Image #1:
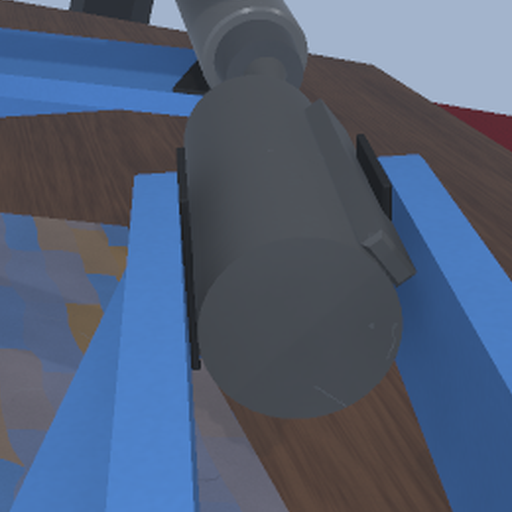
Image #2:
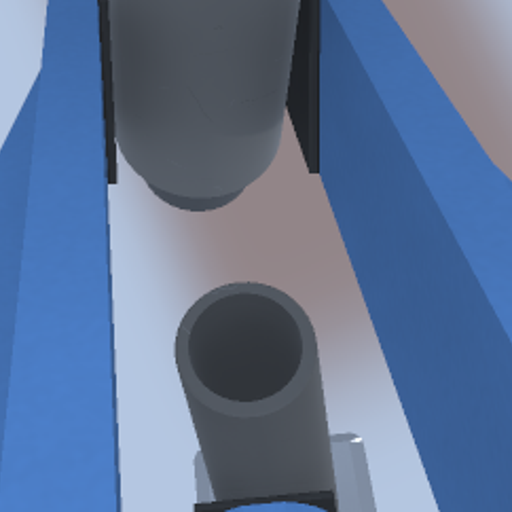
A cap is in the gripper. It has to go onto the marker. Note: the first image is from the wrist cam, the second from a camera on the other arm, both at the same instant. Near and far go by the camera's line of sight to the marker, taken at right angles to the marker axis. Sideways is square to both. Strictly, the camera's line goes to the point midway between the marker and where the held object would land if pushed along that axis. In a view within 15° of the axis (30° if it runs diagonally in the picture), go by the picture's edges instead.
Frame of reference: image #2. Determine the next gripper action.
Swing the cap's tail end 9° left and 5° away from the camera, pivoting on its leading end. Move the cap 8 mm left and 7 mm away from the camera. Then guide it straight on.
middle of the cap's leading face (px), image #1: (252, 140)
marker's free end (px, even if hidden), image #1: (271, 89)
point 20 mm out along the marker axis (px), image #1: (298, 143)
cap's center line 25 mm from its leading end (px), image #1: (270, 209)
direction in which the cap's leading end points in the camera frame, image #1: [-0.02, -0.32, 0.95]
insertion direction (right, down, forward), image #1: [-0.13, -0.44, 0.89]
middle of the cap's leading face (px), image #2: (244, 345)
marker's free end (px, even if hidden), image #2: (194, 182)
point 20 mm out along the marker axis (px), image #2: (191, 255)
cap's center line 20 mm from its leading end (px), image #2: (258, 412)
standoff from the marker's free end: 30 mm
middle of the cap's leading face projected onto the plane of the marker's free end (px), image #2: (257, 245)
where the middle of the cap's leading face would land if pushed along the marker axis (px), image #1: (218, 58)

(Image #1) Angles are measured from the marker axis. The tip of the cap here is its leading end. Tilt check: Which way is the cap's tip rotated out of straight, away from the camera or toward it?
The tip is rotated 10° away from the camera.
